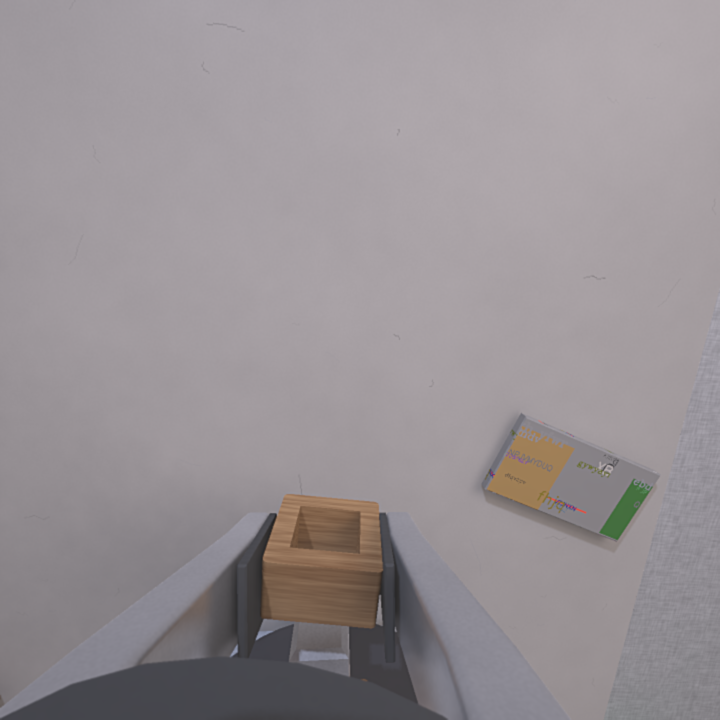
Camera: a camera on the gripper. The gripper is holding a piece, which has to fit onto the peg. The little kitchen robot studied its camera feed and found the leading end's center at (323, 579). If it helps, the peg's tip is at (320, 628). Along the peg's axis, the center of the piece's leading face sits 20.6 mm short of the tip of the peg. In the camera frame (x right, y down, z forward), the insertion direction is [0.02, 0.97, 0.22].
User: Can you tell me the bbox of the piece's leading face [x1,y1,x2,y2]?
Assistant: [258, 539, 376, 629]
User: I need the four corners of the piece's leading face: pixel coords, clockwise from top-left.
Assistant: (281, 539), (372, 548), (376, 629), (258, 619)
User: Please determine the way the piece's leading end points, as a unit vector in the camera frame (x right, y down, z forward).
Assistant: [-0.10, 0.97, 0.21]
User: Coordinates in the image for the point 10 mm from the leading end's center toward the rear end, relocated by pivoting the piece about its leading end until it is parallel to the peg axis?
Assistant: (321, 550)
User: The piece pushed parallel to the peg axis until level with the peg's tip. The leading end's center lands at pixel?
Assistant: (325, 634)
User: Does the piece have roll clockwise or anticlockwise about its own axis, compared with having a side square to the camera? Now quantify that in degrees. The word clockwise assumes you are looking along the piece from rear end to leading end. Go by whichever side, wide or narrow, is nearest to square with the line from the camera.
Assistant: clockwise, 1 deg
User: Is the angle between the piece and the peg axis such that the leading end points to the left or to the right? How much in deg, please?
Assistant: left, 7 deg
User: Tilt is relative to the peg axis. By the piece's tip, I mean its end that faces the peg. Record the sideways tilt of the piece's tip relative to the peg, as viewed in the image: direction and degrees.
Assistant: Left, 7°
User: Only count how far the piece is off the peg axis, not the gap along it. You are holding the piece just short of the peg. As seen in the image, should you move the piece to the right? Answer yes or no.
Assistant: No
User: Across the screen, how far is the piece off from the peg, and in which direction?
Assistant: 1.7 mm to the right
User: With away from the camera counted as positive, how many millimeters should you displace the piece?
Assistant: 2.4 mm
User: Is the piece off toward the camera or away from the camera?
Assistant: toward the camera
